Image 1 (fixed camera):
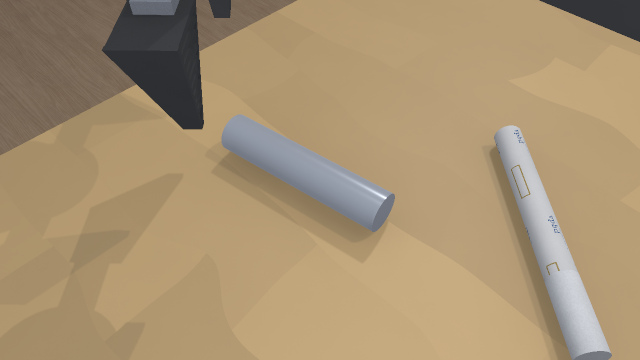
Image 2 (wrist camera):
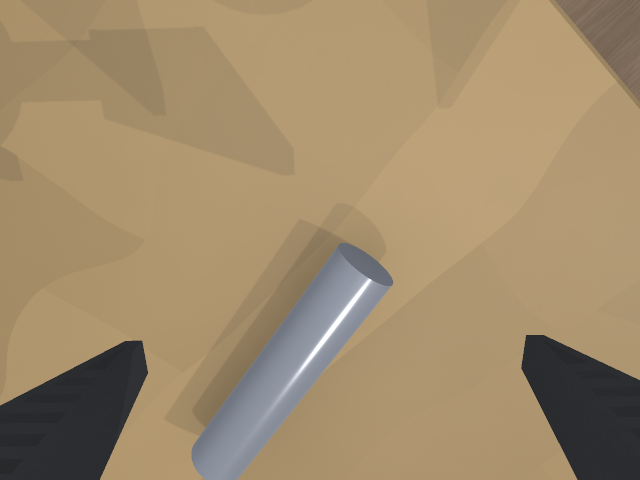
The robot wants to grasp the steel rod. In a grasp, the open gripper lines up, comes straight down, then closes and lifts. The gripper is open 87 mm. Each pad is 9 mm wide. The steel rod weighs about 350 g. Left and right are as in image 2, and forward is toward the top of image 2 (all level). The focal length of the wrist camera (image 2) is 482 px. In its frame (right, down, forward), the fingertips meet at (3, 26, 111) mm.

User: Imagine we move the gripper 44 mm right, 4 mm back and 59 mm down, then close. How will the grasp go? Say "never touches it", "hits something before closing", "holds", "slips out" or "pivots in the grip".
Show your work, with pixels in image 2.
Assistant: Open fingertips: (332, 268) and (584, 263)
Their height above the table: 11 mm
Way in: a finger hits the steel rod at (332, 291).
Answer: hits something before closing

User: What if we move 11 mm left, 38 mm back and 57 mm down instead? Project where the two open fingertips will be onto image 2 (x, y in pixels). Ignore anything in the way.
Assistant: (184, 353) and (419, 350)

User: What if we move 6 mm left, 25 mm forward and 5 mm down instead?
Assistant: (111, 247) and (506, 240)

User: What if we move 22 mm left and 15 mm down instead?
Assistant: (80, 322) and (414, 317)

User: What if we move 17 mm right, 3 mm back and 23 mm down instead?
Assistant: (234, 319) and (551, 314)
